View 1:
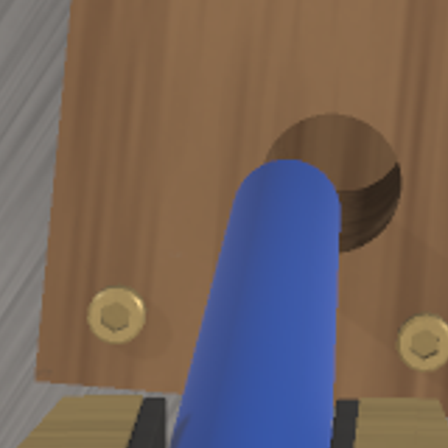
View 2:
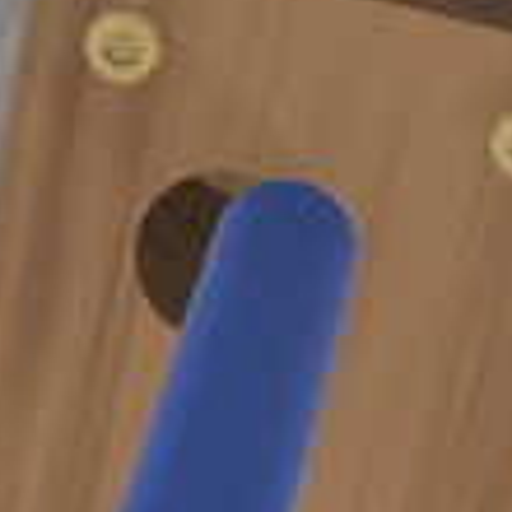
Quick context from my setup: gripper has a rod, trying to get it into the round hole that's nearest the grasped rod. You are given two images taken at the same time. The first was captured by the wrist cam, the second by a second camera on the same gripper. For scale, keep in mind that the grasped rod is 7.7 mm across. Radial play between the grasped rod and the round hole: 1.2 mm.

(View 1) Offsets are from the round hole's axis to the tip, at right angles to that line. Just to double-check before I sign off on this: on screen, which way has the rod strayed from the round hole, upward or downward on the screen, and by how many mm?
Downward, 1.8 mm
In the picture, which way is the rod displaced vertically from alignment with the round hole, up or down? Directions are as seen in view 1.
Down
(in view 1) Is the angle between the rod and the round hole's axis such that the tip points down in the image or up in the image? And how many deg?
0°
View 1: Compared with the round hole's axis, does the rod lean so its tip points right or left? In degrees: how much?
2° left
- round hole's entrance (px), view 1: (331, 183)
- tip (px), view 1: (286, 212)
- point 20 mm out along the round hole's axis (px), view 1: (316, 245)
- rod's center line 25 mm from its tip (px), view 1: (273, 298)
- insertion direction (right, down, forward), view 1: [-0.04, -0.02, 1.00]
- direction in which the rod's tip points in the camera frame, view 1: [-0.08, -0.03, 1.00]
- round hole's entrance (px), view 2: (226, 258)
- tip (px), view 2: (285, 246)
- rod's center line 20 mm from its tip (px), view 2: (242, 388)
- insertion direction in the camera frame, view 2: [0.06, -0.46, 0.89]
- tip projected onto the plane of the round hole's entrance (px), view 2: (287, 237)
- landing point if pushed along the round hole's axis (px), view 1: (287, 208)
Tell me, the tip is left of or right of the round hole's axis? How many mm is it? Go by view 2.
3.0 mm right
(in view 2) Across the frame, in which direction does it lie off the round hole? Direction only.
right
